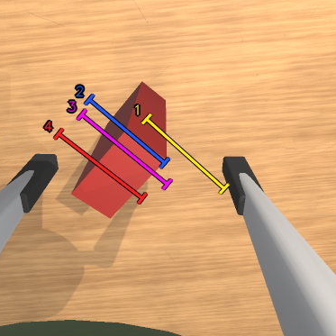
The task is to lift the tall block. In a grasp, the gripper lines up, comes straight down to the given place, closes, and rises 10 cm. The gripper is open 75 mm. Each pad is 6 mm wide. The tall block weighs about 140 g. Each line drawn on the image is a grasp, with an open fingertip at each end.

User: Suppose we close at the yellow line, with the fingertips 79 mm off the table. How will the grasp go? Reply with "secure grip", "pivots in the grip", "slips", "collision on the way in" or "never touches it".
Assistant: collision on the way in
